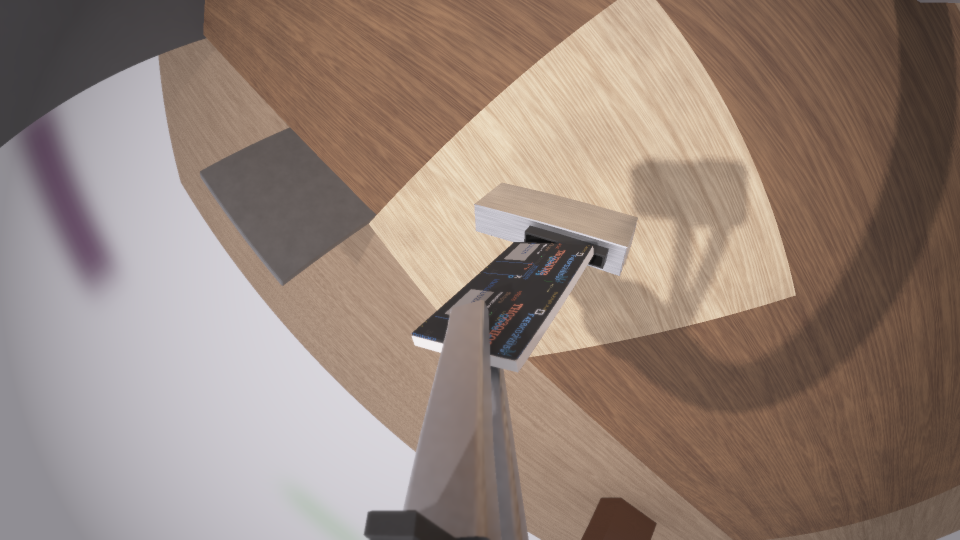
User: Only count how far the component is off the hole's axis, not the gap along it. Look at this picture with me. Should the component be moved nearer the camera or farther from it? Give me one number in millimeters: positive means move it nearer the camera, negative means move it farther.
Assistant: -4 mm
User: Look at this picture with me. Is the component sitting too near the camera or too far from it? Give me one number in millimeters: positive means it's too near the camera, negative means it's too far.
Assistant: +4 mm
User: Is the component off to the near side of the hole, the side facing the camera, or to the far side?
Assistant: near
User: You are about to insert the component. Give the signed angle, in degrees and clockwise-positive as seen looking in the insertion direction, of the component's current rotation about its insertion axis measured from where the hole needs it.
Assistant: -15°
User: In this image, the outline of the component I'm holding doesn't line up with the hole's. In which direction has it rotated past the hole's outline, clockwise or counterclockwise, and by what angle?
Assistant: Counterclockwise, 15°.
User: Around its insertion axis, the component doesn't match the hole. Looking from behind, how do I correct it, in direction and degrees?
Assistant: Clockwise by 15°
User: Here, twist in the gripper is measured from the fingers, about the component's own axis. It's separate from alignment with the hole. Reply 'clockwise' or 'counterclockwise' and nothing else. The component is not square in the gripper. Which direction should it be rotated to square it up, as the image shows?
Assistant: counterclockwise
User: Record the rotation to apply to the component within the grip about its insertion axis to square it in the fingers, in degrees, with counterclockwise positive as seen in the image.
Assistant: +4°
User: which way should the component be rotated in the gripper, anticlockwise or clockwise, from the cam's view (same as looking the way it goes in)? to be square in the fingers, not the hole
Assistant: anticlockwise
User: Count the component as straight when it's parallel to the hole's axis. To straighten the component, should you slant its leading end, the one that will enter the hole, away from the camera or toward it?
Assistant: toward
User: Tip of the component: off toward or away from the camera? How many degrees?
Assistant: Away, 7°
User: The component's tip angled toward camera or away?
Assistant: away
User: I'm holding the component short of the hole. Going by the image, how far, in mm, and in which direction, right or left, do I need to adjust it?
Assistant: 7 mm, right
